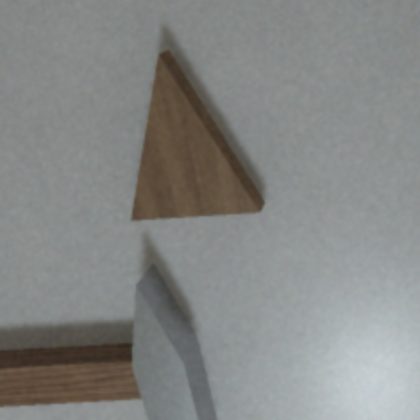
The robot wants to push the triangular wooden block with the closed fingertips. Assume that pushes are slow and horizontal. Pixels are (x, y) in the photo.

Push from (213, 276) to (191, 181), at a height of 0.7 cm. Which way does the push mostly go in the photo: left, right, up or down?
up

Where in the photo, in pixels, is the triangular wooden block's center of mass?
(188, 162)

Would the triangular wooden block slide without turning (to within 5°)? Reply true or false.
true
